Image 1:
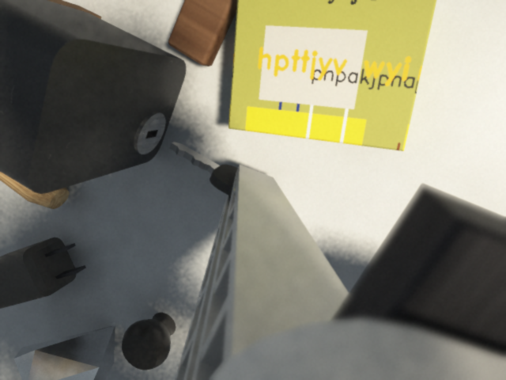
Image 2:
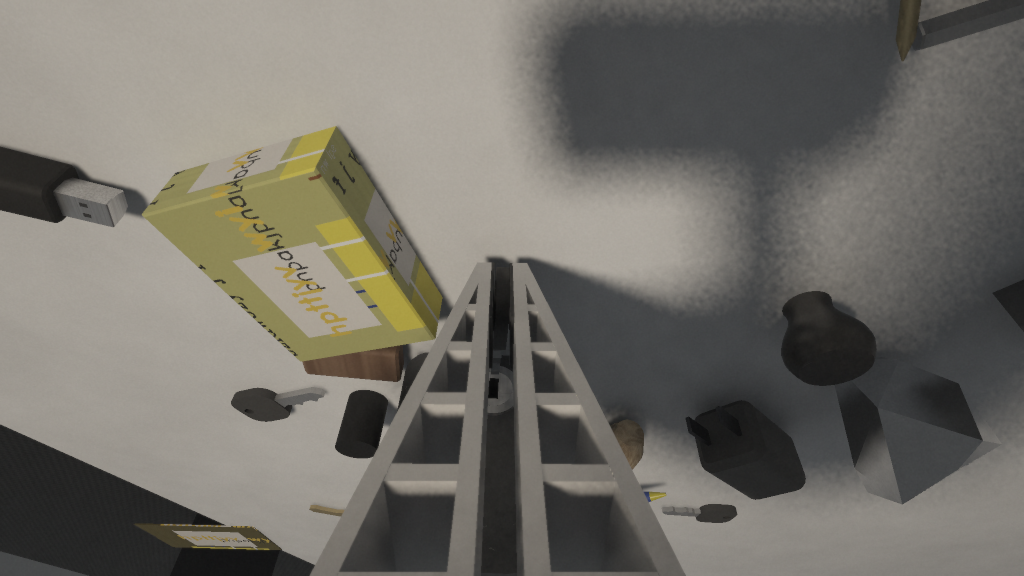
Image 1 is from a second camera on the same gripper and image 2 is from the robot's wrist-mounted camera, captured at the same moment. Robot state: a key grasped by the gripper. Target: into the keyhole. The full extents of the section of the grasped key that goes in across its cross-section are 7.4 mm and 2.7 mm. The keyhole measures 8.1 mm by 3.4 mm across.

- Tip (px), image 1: (171, 145)
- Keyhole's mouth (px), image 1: (151, 134)
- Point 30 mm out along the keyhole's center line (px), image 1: (213, 167)
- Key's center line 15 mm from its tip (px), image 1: (202, 162)
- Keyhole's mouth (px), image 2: (493, 388)
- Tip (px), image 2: (495, 371)
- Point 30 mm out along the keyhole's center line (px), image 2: (494, 336)
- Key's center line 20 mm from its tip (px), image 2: (498, 334)
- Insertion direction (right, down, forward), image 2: [-0.03, 0.67, 0.74]
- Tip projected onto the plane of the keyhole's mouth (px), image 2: (494, 386)
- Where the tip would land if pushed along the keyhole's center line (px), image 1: (152, 134)
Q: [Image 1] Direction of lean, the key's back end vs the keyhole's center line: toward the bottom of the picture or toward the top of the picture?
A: Down
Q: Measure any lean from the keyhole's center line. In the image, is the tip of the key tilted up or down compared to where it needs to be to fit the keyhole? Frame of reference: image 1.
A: up
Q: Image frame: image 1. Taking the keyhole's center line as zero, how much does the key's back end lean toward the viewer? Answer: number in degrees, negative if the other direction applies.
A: -2.4
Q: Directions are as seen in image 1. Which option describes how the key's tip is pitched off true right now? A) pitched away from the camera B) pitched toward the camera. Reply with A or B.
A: B
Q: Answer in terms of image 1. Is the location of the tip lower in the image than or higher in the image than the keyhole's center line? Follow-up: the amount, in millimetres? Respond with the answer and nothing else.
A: Lower, 0.2 mm
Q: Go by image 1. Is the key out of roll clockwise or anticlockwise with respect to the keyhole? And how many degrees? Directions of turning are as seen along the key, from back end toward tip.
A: Anticlockwise, 2.2°
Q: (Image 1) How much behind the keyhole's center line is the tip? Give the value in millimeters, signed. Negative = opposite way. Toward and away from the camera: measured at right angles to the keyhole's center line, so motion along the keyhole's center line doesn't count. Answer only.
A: 0.7
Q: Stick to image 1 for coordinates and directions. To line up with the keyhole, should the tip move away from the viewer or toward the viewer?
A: Toward
